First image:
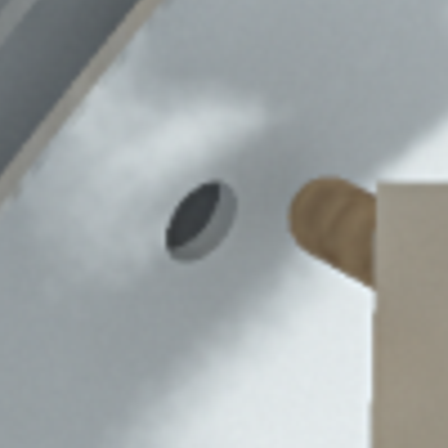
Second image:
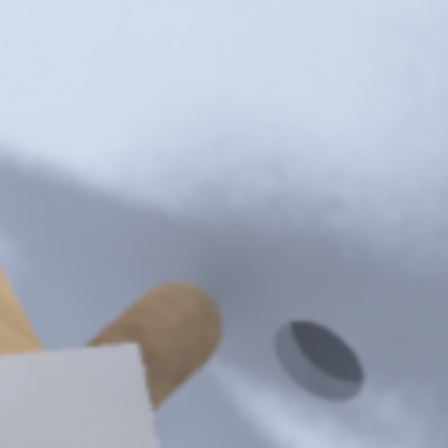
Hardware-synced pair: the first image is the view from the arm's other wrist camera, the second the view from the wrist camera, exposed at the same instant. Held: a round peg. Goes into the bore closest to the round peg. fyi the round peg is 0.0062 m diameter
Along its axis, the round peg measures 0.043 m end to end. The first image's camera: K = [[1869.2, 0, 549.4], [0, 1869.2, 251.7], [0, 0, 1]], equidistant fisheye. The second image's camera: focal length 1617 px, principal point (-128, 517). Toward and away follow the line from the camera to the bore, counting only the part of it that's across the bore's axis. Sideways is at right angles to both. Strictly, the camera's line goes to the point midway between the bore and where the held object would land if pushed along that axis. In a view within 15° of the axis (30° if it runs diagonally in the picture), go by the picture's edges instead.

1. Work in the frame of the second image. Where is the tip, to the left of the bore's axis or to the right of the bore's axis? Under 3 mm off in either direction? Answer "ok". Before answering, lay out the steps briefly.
Tip at (204, 301), bore at (318, 361)
Gap along the axis ≈ 1.5 mm
Pushed straight in, it lands at (218, 287)
Its miss has a component of 123.5 px to the left
Scale that way ≈ 15.22 px/mm
Offset = 123.5 / 15.22 = 8.1 mm
Answer: Left
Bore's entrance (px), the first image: (201, 222)
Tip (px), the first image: (300, 201)
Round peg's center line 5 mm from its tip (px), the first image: (349, 228)
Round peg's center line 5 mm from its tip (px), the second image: (154, 346)
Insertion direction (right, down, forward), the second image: [0.66, -0.65, 0.39]
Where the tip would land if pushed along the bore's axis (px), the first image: (286, 192)
